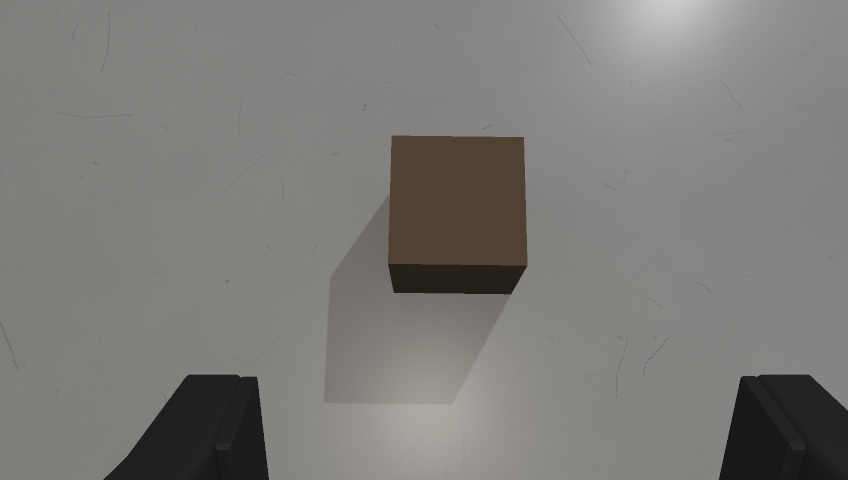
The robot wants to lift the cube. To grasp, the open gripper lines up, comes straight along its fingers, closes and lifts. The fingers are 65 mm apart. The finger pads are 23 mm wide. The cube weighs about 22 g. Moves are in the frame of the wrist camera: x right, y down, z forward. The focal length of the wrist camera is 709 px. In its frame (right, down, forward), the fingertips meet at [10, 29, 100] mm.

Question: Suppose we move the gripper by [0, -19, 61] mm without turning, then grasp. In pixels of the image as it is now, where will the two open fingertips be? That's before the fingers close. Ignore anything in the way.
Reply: [326, 284] and [612, 283]

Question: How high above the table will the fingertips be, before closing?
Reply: 14 mm

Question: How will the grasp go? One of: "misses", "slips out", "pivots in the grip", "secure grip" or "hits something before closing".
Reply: secure grip

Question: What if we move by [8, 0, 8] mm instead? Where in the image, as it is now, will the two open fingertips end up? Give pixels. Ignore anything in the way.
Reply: [330, 427] and [755, 427]

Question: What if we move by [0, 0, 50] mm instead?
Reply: [318, 375] and [624, 375]
